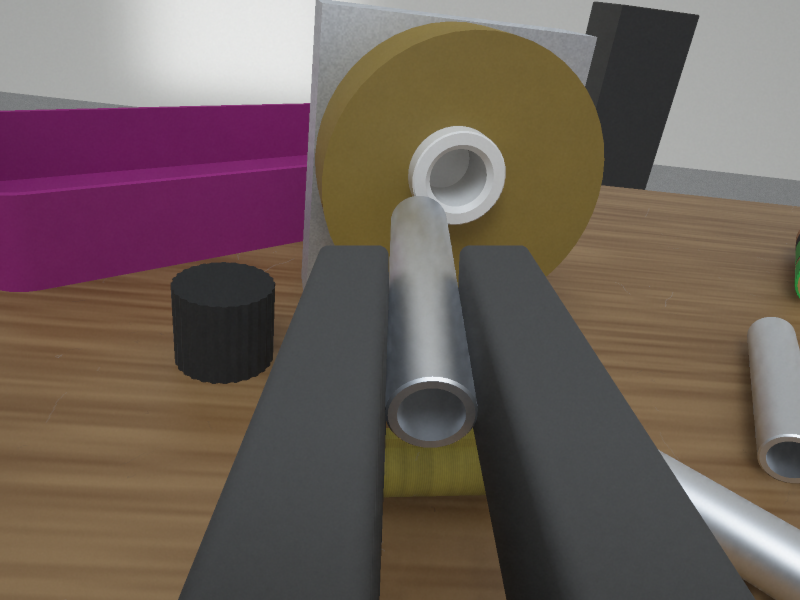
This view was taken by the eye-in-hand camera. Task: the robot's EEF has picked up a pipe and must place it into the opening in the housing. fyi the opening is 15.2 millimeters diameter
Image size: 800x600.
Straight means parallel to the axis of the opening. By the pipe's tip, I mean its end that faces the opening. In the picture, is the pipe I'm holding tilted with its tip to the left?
No
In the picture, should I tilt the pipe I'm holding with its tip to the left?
Yes
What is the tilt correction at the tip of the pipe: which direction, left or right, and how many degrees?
Left, 11°
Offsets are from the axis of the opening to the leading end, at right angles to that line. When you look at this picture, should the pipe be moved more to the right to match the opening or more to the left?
right
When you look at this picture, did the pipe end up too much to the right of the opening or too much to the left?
left
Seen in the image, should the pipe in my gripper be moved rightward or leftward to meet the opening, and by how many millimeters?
Rightward, 12.0 mm
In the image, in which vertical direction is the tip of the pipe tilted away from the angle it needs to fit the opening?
Up
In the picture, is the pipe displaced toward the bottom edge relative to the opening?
Yes
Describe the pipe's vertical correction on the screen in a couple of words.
Move it up
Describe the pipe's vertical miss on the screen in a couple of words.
Too far down
